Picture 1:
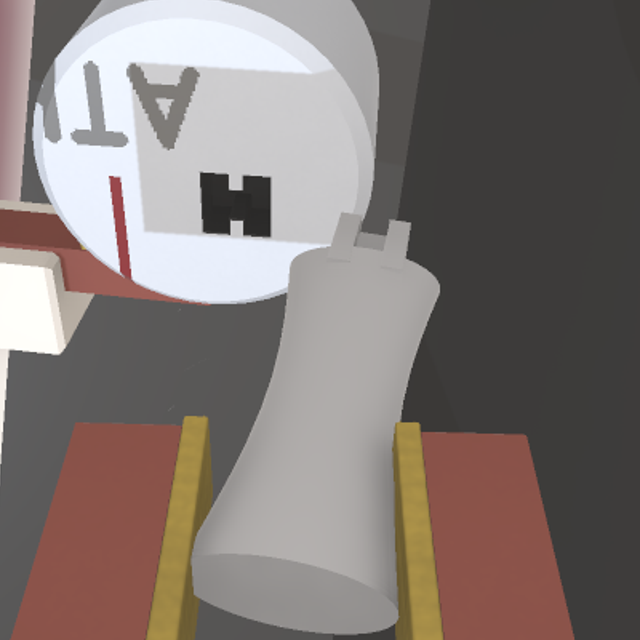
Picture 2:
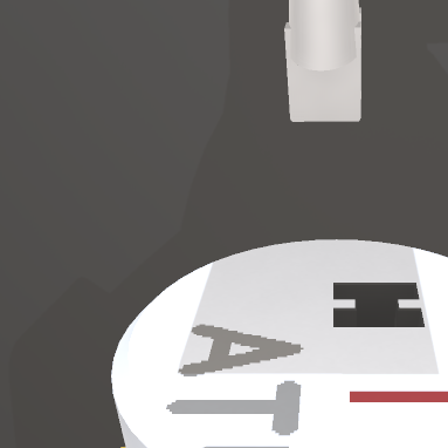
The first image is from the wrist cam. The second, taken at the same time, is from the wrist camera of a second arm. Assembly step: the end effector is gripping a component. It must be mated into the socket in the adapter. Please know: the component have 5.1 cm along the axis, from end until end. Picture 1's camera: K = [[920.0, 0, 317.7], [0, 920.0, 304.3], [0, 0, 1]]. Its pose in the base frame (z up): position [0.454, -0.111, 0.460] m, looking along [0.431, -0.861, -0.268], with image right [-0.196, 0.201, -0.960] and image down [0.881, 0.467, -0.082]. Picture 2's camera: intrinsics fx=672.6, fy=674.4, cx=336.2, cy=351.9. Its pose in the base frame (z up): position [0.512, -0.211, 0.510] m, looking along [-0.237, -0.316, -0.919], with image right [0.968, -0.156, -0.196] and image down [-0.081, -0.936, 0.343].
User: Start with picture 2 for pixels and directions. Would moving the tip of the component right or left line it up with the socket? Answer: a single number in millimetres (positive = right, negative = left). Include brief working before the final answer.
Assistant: Tip at [327, 109], socket at [376, 303]
Gap along the axis ≈ 16.3 mm
Pushed straight in, it lands at [328, 231]
Its miss has a component of 49.2 px left
Scale that way ≈ 8.02 px/mm
Offset = 49.2 / 8.02 = 6.1 mm
Answer: 6.1

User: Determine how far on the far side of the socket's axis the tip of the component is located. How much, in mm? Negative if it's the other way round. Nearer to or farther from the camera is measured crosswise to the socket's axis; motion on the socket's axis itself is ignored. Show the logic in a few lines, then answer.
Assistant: Picture 2: tip at [327, 109], socket at [376, 303]
Picture 1: tip at [372, 245], socket at [236, 205]
Let g be the gap along the axis, d the offset away from picture 2's camera, and s the offset to the right in picture 2
s ≈ -6.1 mm
In picture 2 it looks 23.5 mm out along the axis: 0.86 g + 0.51 d + 0.02 s = 23.5
In picture 1 it looks 17.0 mm across the axis (right is positive): 0.97 d + 0.24 s = 17.0
Solving: g = 16.2 mm, d = 19.0 mm
Answer: 19.0

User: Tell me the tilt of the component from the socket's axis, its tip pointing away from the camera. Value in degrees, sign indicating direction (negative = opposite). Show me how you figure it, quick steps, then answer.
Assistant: If it were straight, the component would be seen about 75° from end-on
It's seen about 69° from end-on
Its rear end leans 75 - 69 = 6° toward the camera, so its tip points away from the camera
Answer: 6

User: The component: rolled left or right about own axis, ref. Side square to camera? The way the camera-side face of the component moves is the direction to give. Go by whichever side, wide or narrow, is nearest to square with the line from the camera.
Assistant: left

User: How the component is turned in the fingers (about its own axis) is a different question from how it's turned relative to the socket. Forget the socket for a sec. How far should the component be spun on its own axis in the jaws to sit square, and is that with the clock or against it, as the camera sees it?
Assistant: 2 degrees against the clock

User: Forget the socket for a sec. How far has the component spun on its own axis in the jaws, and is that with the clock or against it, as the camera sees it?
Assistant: 2 degrees with the clock
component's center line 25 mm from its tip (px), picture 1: [339, 377]
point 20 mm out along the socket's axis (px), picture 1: [211, 290]
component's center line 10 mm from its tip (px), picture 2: [324, 20]
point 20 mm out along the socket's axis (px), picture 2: [383, 123]
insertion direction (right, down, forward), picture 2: [0.00, 0.82, 0.57]
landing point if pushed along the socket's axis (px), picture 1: [376, 179]
